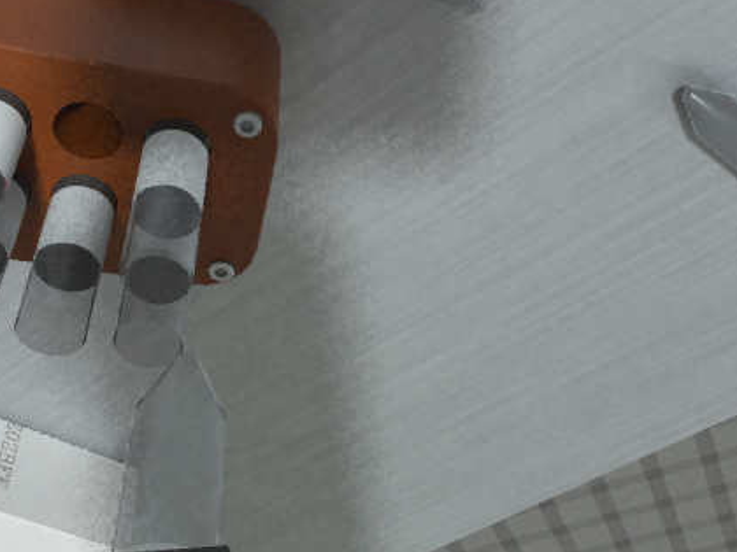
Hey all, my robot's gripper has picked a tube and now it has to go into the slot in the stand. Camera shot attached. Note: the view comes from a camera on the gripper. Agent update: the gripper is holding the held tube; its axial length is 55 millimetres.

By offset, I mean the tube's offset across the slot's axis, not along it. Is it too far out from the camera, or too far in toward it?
Too far in toward the camera, 11 mm.

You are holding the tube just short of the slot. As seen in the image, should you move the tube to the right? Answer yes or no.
No

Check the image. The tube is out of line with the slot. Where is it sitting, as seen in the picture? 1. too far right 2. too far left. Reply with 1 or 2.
1
